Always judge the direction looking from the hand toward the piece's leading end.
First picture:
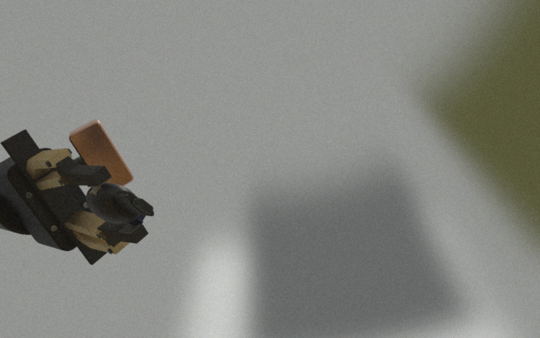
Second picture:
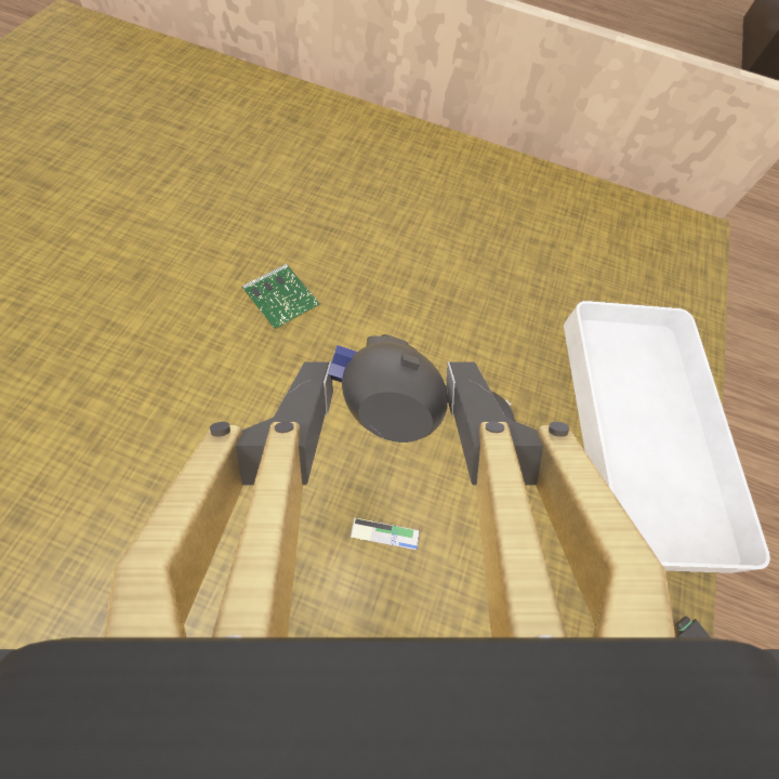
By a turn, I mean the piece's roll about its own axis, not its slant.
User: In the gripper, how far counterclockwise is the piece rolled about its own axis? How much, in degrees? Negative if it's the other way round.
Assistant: -20
